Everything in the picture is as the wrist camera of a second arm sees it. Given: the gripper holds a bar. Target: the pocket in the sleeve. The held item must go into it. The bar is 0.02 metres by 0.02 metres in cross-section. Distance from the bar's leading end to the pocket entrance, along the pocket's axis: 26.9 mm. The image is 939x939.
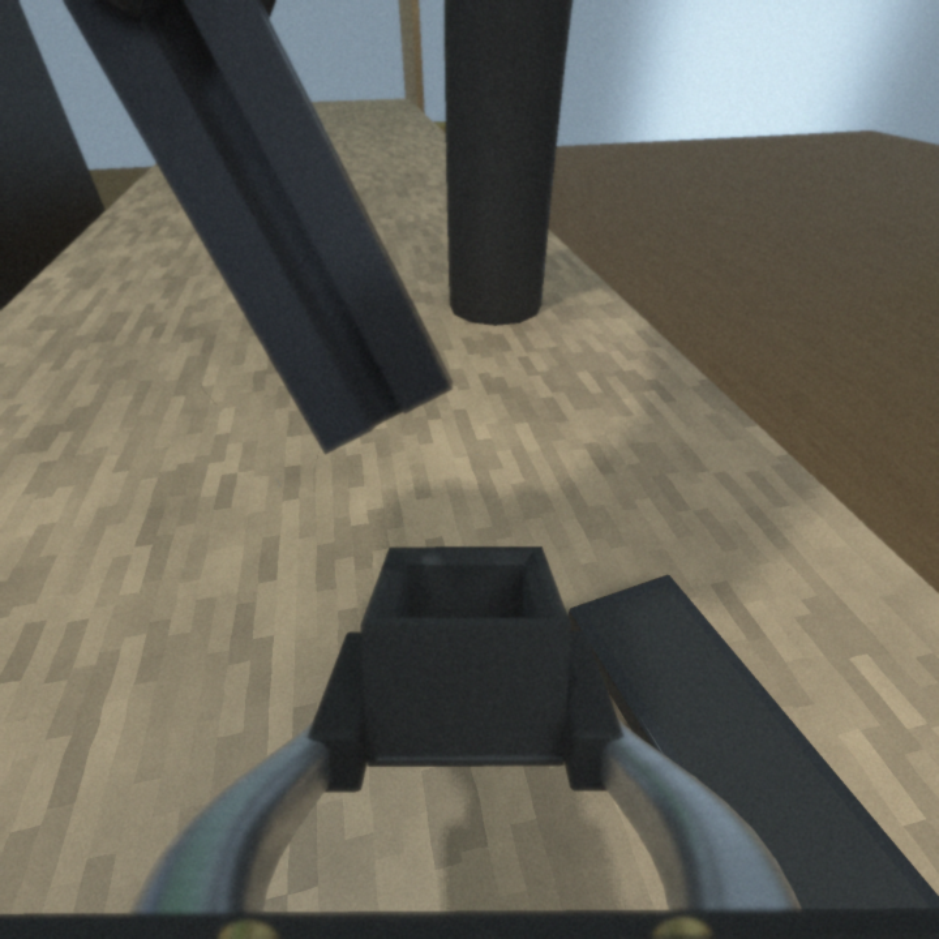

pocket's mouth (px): (465,579)
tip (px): (395,413)
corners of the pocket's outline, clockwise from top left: (407,554), (524,554), (539,611), (391,611)
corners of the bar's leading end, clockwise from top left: (325,454), (351,432), (452,380), (452,389)
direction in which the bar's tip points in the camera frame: [0.45, 0.87, 0.21]
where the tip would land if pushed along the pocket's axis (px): (400,573)
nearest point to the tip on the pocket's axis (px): (465,415)

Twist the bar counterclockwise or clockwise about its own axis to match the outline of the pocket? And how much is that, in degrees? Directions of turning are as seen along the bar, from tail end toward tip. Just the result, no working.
clockwise, 1°

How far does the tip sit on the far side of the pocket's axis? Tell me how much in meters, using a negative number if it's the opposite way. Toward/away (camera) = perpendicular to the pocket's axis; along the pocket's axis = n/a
0.0032

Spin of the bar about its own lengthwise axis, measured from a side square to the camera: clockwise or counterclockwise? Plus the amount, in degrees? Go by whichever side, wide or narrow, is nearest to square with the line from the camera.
clockwise, 9°

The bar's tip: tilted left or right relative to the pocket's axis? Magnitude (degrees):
right, 27°

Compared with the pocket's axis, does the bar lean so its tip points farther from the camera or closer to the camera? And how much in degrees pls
closer, 2°

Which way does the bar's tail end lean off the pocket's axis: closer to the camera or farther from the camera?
farther
